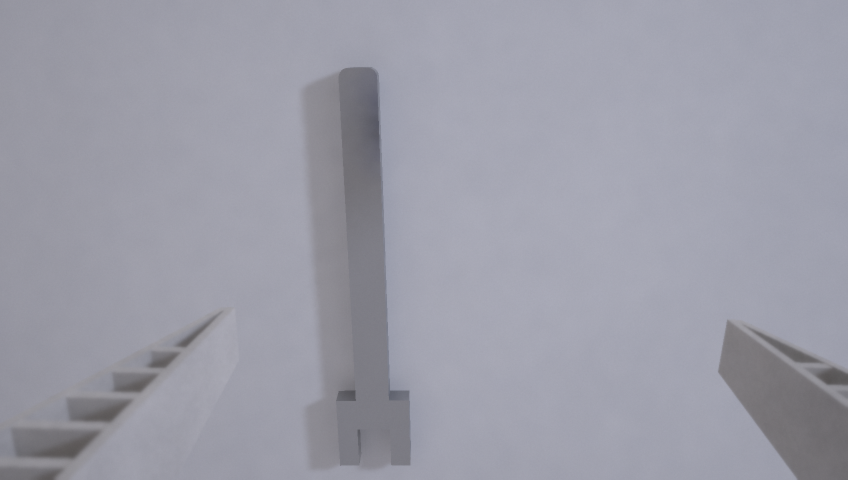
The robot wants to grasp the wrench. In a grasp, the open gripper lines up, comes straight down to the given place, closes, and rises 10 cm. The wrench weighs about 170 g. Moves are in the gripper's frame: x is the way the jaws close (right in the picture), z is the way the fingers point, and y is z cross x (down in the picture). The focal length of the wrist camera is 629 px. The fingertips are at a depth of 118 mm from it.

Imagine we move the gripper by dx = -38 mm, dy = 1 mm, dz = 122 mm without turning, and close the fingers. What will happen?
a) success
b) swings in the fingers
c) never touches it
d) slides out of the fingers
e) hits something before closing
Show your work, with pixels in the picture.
Open fingertips: (232, 190) and (475, 196)
Their height above the table: 13 mm
Way in: clear.
Between the pads: nothing. They close 5 mm short of it.
Answer: c
